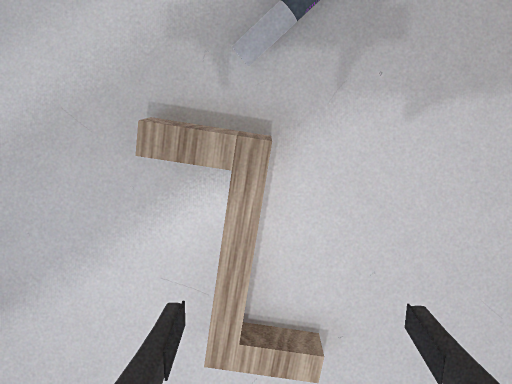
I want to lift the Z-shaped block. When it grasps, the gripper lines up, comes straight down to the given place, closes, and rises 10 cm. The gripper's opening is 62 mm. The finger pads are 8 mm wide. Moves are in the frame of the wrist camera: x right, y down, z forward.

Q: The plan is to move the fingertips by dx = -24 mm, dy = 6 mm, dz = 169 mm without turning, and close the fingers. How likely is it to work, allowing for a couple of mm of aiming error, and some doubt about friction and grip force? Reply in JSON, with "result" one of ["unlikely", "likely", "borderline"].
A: {"result": "likely"}
